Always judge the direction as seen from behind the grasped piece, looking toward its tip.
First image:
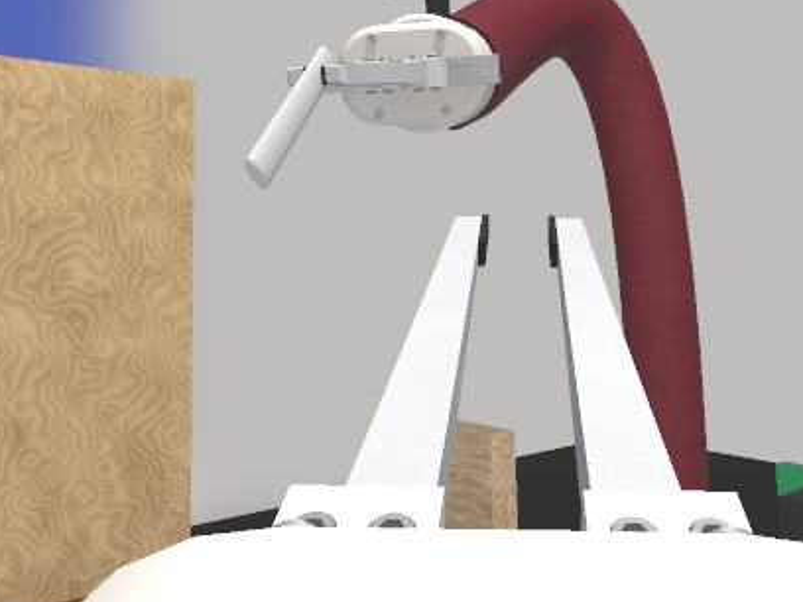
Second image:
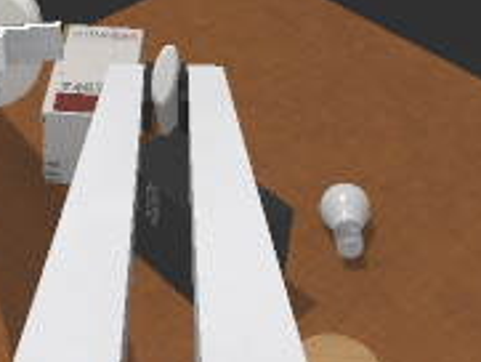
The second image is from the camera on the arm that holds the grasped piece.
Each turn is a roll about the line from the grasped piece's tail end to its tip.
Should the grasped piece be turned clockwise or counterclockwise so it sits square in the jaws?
counterclockwise
